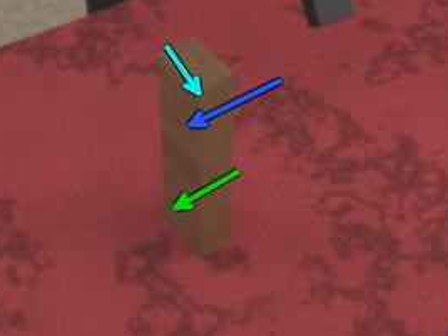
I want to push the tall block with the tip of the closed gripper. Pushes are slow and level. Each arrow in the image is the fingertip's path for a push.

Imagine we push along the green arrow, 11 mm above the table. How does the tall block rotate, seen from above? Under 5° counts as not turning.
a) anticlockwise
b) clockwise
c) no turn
a

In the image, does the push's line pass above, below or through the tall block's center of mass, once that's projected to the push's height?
Above it

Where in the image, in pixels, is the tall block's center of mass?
(196, 154)
